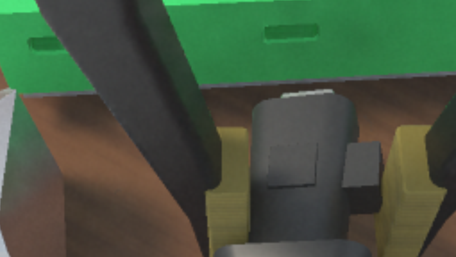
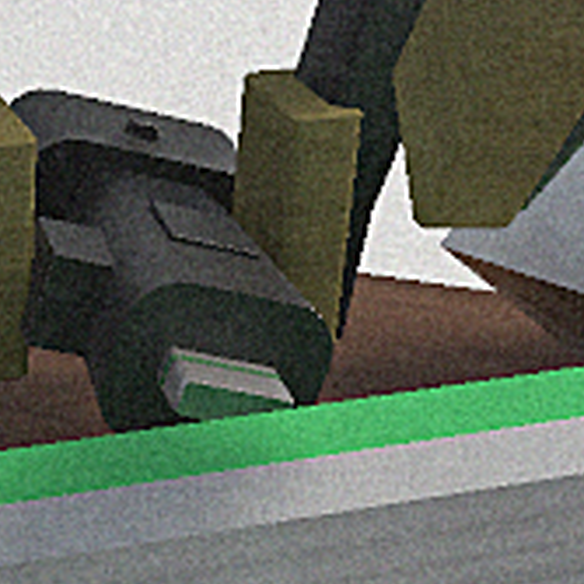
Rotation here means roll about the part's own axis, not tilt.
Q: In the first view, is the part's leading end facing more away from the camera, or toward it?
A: Away

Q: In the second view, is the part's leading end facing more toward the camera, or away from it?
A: Toward

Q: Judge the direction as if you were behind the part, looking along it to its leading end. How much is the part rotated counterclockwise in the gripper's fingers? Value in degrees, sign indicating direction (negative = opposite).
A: 15.6
